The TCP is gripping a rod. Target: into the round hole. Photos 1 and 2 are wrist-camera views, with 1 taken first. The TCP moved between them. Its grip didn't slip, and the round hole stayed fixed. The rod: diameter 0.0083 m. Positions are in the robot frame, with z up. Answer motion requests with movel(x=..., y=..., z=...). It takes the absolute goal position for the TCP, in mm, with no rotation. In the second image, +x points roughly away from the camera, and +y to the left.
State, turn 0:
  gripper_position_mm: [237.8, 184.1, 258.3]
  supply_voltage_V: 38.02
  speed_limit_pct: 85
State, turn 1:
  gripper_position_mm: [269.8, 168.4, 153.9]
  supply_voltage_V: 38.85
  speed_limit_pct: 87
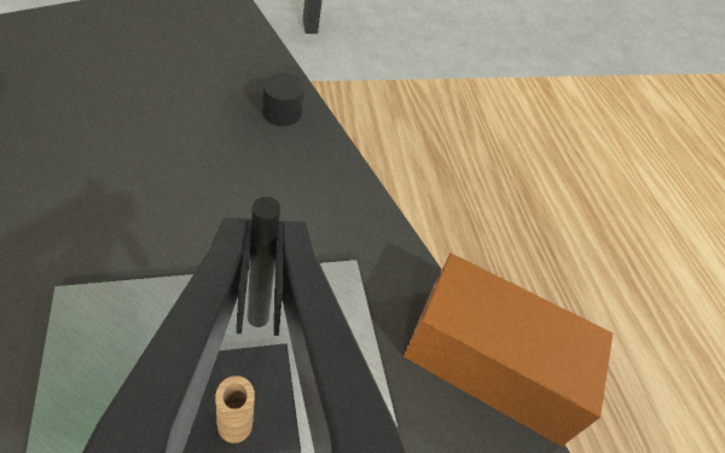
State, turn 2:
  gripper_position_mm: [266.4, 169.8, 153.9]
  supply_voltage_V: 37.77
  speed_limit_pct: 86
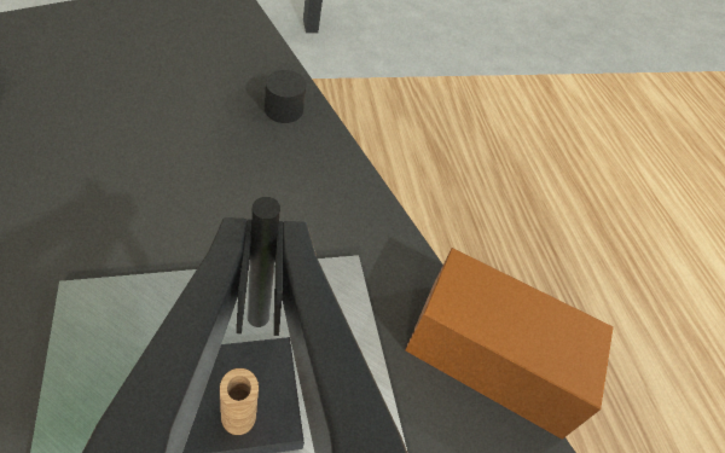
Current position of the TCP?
[266.4, 169.8, 153.9]
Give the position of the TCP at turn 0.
[237.8, 184.1, 258.3]
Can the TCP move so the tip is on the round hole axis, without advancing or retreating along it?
movel(x=262.1, y=176.0, z=153.9)
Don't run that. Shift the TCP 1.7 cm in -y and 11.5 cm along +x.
movel(x=381.4, y=152.8, z=153.9)
